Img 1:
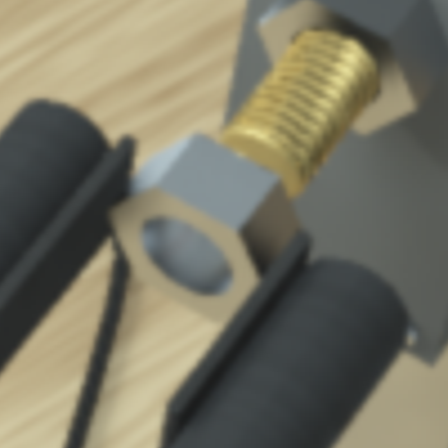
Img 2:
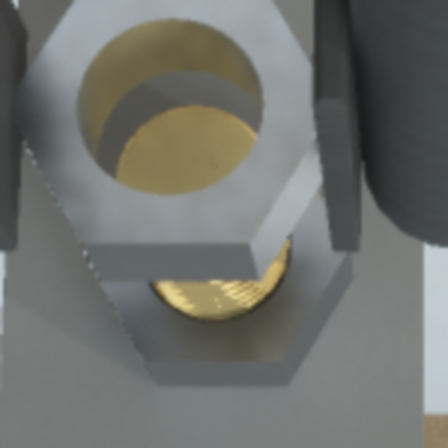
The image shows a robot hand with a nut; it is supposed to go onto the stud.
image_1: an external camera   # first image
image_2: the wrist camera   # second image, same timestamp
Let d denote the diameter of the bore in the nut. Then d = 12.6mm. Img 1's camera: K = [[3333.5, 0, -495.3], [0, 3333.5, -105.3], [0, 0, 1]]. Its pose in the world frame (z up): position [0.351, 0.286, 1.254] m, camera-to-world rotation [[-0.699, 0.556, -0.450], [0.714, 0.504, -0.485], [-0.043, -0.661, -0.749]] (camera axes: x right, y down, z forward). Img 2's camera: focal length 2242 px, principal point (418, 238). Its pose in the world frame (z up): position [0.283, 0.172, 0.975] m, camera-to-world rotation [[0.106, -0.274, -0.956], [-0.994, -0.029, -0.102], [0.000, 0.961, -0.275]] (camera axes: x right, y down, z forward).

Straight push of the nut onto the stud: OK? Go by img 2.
Yes. It's lined up and straight, so guide it straight on.
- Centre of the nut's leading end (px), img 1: (230, 200)
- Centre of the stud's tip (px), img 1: (257, 166)
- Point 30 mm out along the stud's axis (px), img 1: (128, 332)
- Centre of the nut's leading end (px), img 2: (185, 153)
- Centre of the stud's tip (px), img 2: (193, 177)
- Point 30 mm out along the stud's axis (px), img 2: (146, 30)
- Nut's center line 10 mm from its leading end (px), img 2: (170, 106)
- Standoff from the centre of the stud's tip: 0.65 cm
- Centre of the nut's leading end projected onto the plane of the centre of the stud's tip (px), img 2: (194, 180)
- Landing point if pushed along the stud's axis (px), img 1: (257, 165)
